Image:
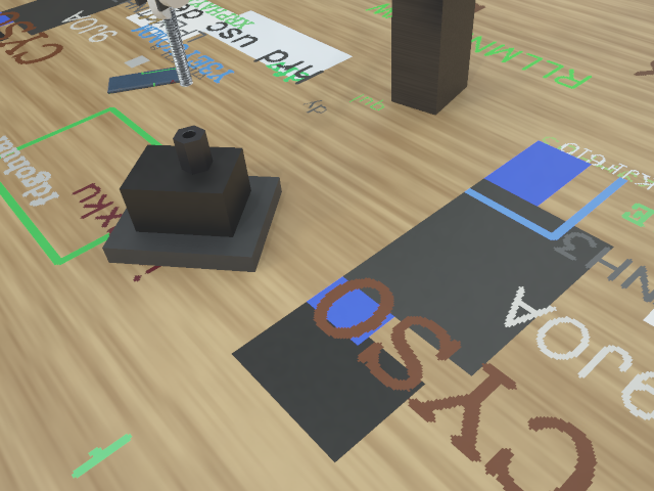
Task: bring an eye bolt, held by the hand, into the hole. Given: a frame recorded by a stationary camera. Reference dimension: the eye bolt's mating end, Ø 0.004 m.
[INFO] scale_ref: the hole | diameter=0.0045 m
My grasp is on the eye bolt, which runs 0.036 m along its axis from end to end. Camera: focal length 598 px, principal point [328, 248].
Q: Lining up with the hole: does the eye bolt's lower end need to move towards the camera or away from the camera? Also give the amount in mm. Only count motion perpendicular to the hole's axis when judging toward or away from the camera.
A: Away, 7.5 mm
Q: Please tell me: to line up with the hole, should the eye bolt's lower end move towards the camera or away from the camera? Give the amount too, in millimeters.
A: Away, 7.5 mm
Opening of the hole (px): [189, 134]
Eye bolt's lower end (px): [186, 84]
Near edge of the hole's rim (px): [189, 137]
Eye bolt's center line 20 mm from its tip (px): [169, 19]
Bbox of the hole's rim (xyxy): [182, 130, 195, 138]
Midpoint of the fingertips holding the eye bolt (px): [163, 0]
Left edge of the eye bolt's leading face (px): [180, 85]
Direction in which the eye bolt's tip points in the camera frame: [0.07, 0.72, 0.69]
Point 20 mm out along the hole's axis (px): [174, 79]
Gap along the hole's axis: 21.5 mm
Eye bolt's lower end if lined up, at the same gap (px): [173, 75]
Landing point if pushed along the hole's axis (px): [202, 143]
